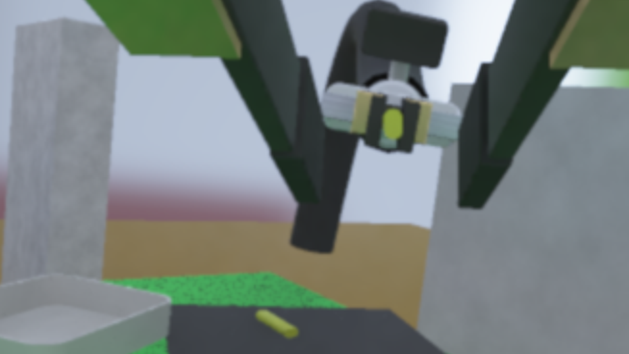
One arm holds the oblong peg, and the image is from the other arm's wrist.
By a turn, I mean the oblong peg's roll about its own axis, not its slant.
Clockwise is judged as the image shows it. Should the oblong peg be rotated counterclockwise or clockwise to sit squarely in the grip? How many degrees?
clockwise, 11.9 degrees
